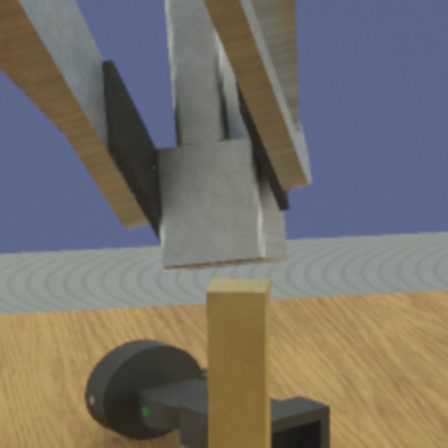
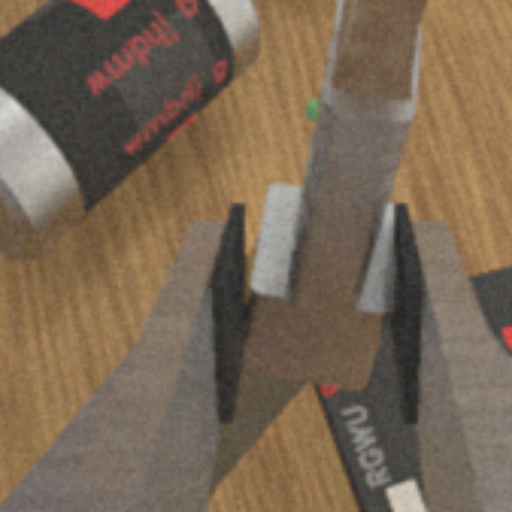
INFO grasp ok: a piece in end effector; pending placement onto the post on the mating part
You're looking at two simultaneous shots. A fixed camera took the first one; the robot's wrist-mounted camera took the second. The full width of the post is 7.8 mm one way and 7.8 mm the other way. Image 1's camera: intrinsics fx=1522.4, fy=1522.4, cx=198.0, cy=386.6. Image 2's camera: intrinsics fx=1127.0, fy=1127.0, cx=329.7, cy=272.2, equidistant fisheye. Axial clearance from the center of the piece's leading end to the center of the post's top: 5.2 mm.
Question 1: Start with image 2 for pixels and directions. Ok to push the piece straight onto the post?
Not yet. Tilt the piece's back end 6° right and 14° down in the image, pivoting on its lower end. Twist it 9° counterclockwise, as seen from its back end. Shift the piece 11 mm up in the image. Then guide it straight on.

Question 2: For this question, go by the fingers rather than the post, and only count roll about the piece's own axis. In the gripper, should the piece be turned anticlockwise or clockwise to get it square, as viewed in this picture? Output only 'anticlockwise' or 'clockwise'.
anticlockwise

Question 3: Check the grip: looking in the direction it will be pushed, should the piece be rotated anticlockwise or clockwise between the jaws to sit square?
It should be rotated anticlockwise between the jaws.

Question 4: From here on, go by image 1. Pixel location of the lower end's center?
(226, 265)

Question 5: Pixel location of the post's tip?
(238, 285)

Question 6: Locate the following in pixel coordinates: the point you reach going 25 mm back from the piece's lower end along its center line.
(210, 64)

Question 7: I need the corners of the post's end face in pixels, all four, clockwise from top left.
(213, 278), (270, 279), (265, 292), (206, 291)

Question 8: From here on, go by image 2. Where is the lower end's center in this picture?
(308, 329)

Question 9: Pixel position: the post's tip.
(302, 249)

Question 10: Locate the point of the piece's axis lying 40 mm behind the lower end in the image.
(375, 50)

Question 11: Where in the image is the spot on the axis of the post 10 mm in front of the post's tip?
(323, 213)

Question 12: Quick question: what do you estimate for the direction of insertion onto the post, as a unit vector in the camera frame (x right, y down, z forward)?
[-0.25, 0.35, 0.90]

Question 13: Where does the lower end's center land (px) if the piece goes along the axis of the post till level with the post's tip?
(297, 344)

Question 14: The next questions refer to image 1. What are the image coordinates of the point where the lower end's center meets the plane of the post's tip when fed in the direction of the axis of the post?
(226, 305)
